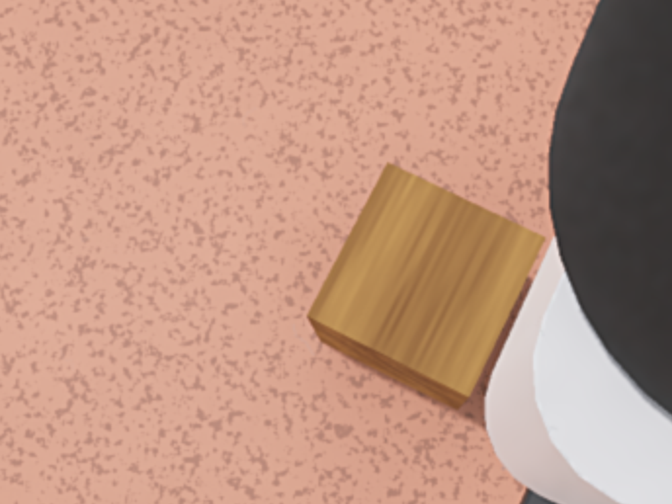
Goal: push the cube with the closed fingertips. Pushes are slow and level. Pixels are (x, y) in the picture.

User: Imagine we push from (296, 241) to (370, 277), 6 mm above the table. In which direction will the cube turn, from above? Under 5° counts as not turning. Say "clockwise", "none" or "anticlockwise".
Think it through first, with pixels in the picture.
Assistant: In the picture, it goes mostly right.
The center of mass is at (424, 293). Projected to the push's height, it's at (422, 303).
The push's line passes through the center of mass.
Pushing right, through the center of mass, slides it with almost no turn.
Answer: none
